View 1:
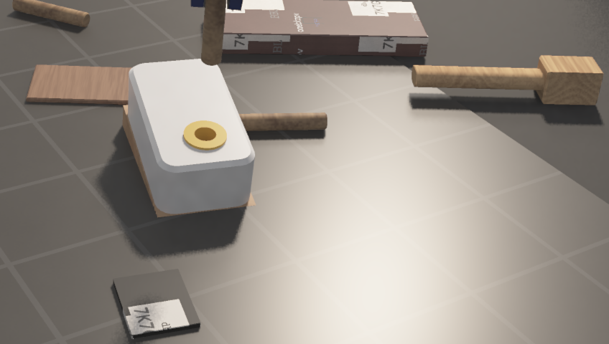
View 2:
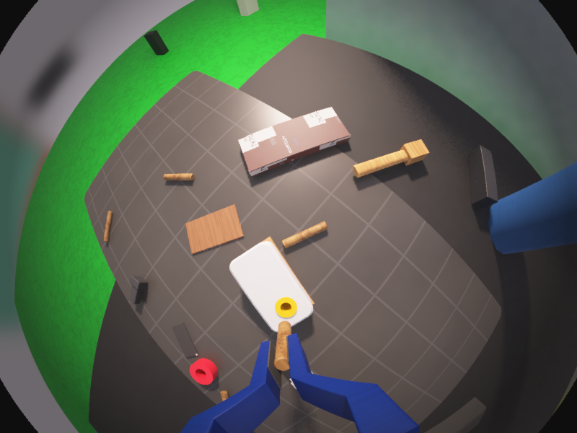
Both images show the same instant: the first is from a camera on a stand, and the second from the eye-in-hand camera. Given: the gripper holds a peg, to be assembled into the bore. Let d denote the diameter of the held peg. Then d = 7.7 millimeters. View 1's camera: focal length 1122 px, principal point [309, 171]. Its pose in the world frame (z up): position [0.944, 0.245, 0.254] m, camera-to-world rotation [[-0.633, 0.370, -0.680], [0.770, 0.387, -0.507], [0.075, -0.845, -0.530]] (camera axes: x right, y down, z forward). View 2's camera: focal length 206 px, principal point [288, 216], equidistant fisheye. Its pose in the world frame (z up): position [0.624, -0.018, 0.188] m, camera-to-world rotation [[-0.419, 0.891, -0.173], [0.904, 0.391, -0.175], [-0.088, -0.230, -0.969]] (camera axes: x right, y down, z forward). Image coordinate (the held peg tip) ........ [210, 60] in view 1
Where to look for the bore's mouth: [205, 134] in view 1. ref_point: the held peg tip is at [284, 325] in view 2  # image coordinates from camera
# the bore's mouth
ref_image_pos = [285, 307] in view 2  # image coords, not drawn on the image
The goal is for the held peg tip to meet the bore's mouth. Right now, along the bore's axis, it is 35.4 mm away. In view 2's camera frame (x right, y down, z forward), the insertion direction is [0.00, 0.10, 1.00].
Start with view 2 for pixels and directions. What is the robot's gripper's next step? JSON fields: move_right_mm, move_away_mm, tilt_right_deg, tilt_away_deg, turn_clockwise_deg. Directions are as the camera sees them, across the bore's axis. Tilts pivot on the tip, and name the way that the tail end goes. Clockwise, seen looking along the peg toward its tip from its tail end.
{"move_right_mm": 0.3, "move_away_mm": 0.3, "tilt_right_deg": 0, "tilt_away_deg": 0, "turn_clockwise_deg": 0}
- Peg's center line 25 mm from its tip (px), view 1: [215, 4]
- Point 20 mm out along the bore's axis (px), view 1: [208, 93]
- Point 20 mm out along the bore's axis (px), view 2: [285, 317]
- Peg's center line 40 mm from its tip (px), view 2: [283, 361]
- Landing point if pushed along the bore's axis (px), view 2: [285, 307]
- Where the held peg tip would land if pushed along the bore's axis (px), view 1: [204, 133]
